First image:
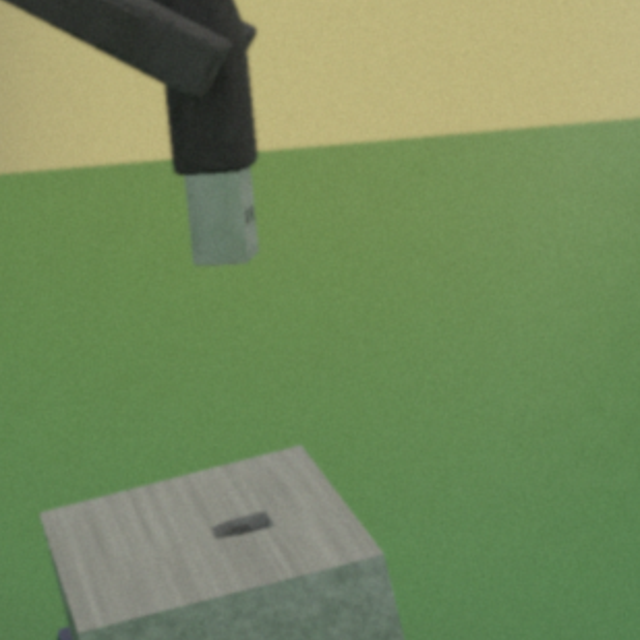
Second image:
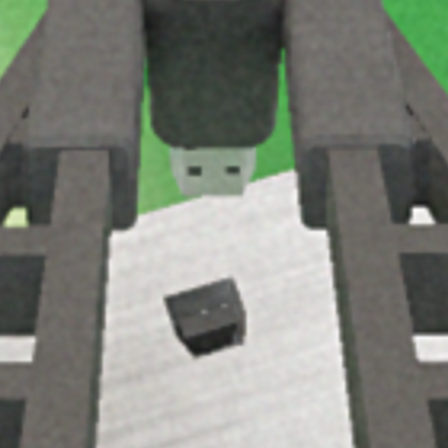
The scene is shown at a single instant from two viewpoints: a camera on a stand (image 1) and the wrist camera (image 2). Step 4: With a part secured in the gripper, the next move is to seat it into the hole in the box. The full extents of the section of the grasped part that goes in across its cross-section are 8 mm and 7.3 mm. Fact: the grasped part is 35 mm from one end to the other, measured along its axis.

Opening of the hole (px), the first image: [241, 525]
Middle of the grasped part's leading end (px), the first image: [225, 260]
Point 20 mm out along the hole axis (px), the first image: [205, 380]
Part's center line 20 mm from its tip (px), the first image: [209, 106]
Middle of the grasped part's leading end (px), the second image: [212, 162]
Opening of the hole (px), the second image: [208, 318]
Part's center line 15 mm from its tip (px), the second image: [213, 86]
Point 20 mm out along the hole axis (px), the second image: [222, 267]
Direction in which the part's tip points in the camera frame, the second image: [0.02, 0.56, 0.83]
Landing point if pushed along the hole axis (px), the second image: [191, 266]
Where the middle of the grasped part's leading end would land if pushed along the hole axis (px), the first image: [288, 513]
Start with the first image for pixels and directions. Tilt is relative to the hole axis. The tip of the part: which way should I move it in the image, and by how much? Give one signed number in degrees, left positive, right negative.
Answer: -7.9°
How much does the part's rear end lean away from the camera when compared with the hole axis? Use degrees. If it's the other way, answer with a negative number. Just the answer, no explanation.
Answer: 2.0
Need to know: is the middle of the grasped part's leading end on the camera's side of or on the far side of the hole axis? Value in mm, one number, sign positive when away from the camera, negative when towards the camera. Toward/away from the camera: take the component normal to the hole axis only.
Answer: 0.6
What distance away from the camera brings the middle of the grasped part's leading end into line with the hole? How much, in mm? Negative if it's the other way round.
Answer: -0.6
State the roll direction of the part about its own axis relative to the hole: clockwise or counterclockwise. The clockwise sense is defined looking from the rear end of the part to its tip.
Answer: Clockwise
